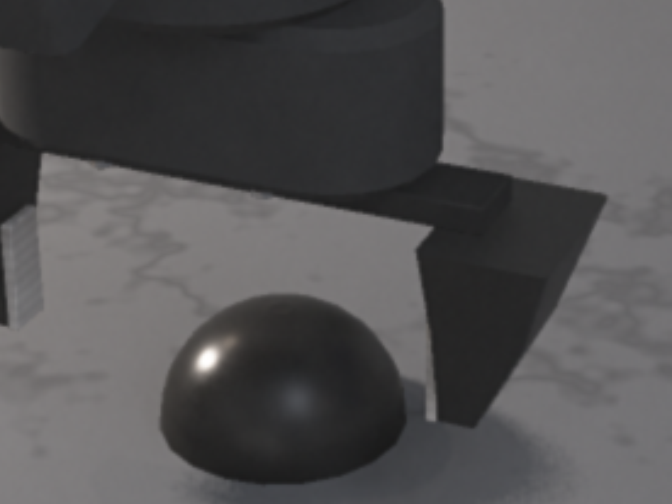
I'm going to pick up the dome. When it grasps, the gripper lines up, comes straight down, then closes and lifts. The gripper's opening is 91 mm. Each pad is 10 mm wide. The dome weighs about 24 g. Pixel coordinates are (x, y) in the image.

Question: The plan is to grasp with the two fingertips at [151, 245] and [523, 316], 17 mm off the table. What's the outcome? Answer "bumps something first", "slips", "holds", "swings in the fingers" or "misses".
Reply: misses
